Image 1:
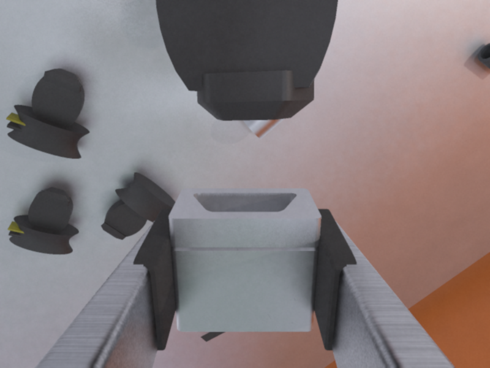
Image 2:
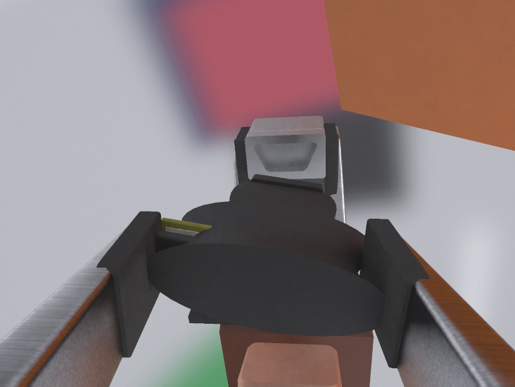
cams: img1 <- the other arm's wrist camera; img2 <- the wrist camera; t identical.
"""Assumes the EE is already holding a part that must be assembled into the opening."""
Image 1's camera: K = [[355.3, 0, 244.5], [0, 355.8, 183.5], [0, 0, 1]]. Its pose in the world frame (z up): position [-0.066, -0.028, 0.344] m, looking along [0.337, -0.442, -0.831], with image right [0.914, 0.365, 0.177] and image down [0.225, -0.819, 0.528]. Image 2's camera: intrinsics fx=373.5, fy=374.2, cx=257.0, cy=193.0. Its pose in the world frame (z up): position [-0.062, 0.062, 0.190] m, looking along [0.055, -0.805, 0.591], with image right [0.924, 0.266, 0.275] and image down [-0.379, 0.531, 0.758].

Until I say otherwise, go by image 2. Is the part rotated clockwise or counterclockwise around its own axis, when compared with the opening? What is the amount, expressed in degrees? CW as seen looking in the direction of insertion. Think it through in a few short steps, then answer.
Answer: Across its leading end, its midline runs from (265, 187) to (308, 193)
Matched to the opening, that would run from (265, 190) to (308, 190)
So it's rolled about 10° clockwise
Answer: clockwise, 10°
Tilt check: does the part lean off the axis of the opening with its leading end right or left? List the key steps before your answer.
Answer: Leading end at (286, 190)
50 mm back along its center line: (271, 256)
If it were straight, that would be at (277, 272)
The difference has a component of 8.0 px left
At about 3.9 px/mm, that's 8.0 / 3.9 = 2.1 mm
Its tail end leans asin(2.1 / 50) = 2° that way, so its leading end points right
Answer: right
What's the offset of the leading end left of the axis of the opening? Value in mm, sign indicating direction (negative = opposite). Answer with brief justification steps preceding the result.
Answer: Leading end at (286, 190), opening at (285, 157)
Gap along the axis ≈ 20.6 mm
Pushed straight in, it lands at (289, 170)
Its miss has a component of 5.1 px right
Scale that way ≈ 2.36 px/mm
Offset = 5.1 / 2.36 = 2.2 mm
Answer: -2.2
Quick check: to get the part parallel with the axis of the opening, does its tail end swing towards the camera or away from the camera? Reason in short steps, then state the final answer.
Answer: If it were straight, the part would be seen about 25° from end-on
It's seen about 20° from end-on
Its tail end leans 25 - 20 = 5° towards the camera, so its leading end points away from the camera
Answer: away
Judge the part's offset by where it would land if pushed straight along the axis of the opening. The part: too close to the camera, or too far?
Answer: Too far
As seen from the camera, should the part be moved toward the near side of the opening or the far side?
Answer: near
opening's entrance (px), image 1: (244, 201)
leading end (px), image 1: (251, 119)
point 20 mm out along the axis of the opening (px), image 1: (244, 118)
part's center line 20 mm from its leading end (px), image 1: (248, 15)
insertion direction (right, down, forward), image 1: [0.00, 0.95, 0.32]
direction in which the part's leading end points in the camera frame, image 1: [0.03, 0.97, 0.23]
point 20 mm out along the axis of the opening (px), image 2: (282, 176)
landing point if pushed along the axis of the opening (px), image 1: (250, 210)
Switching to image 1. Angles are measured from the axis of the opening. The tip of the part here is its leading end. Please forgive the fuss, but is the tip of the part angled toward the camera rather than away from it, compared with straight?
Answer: Yes
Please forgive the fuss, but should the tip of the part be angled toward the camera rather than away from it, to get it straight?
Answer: No
